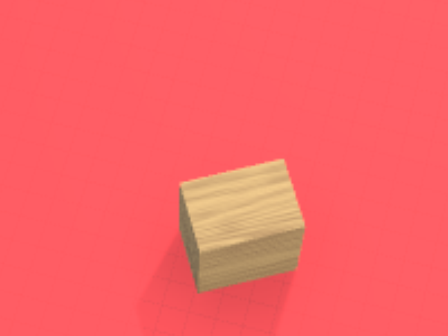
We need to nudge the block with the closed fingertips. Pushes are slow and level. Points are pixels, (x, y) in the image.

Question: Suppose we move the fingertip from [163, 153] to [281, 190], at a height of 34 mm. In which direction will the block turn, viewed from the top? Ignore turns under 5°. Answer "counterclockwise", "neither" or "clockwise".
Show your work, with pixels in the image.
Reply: In the image, it goes mostly right.
The center of mass is at [239, 227]. Projected to the push's height, it's at [240, 221].
The push's line passes above the center of mass.
Pushing right, above the center of mass, turns it clockwise.
Answer: clockwise
